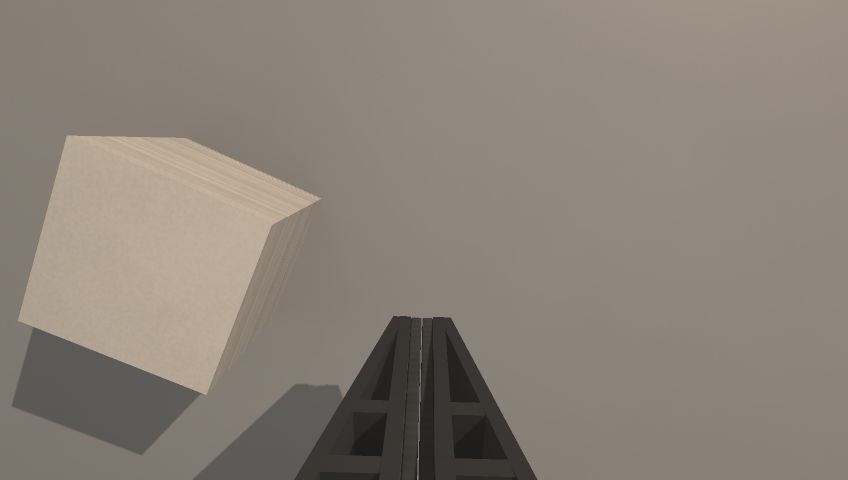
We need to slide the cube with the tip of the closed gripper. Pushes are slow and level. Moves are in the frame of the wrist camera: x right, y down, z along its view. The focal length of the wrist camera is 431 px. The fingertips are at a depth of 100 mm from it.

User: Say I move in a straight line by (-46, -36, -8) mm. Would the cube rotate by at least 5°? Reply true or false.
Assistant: true

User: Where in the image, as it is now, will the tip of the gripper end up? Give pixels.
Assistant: (204, 182)

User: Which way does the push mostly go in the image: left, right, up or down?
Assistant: left

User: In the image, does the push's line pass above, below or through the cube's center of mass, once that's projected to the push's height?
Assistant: Above it

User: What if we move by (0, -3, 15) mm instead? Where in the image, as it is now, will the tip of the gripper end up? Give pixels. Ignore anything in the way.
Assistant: (421, 319)

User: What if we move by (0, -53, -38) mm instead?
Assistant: (419, 38)

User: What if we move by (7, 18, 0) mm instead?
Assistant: (450, 420)

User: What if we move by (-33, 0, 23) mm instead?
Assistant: (306, 323)

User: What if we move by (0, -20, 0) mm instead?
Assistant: (421, 256)
